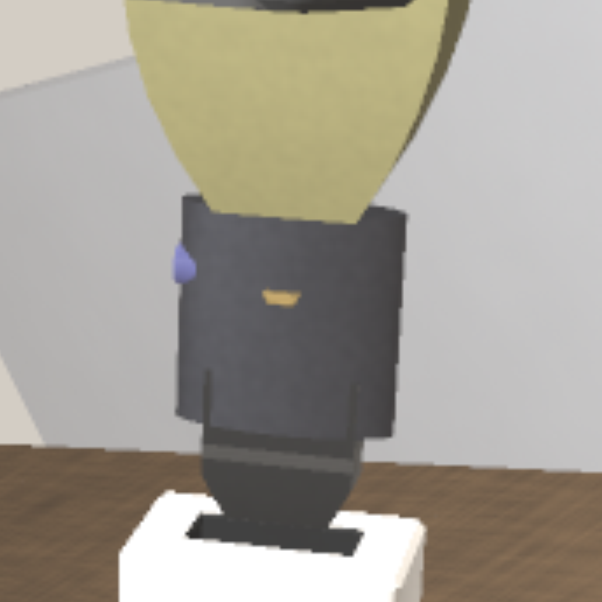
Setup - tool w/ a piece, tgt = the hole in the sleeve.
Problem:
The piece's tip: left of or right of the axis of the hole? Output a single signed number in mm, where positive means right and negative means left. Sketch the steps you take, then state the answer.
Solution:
Tip at (279, 517), hole at (275, 533)
Gap along the axis ≈ 1.0 mm
Pushed straight in, it lands at (278, 534)
Its miss has a component of 3.3 px right
Scale that way ≈ 19.31 px/mm
Offset = 3.3 / 19.31 = 0.2 mm
Answer: 0.2
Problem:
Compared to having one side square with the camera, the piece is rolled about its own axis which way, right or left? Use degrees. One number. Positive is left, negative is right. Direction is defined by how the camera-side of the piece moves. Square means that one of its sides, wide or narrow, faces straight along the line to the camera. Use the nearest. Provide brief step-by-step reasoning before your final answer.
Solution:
Across its tip, its midline runs from (228, 511) to (330, 522)
Square to the camera, that would run from (226, 514) to (331, 519)
So it's rolled about 10° left
Answer: 10
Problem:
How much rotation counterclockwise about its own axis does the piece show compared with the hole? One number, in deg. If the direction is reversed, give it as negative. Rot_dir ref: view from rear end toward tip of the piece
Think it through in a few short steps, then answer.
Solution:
Across its tip, its midline runs from (228, 511) to (330, 522)
Matched to the hole, that would run from (228, 511) to (330, 522)
So it's rolled about 0°
Answer: 0
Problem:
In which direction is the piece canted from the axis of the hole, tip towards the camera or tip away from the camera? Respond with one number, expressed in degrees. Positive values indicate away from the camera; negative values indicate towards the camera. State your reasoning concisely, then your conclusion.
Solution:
If it were straight, the piece would be seen about 69° from end-on
It's seen about 69° from end-on
Its rear end leans 69 - 69 = 0°
Answer: 0
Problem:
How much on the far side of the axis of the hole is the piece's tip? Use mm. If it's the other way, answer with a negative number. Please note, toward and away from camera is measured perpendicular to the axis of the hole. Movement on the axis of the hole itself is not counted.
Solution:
0.0
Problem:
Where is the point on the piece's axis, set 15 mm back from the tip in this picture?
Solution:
(292, 236)
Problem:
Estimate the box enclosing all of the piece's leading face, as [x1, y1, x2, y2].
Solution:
[224, 504, 334, 529]
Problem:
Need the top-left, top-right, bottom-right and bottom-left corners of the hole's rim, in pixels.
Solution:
(202, 513), (362, 530), (350, 555), (187, 536)
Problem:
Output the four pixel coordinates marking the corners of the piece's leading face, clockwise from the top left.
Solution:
(232, 504), (334, 516), (327, 529), (224, 517)
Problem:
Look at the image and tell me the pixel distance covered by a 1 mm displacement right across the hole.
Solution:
19.3
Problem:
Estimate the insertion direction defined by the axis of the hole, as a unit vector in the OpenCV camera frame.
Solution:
[-0.01, 0.94, 0.34]
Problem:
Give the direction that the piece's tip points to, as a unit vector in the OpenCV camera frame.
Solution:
[-0.01, 0.94, 0.35]
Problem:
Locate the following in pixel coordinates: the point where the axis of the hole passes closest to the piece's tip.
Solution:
(275, 516)
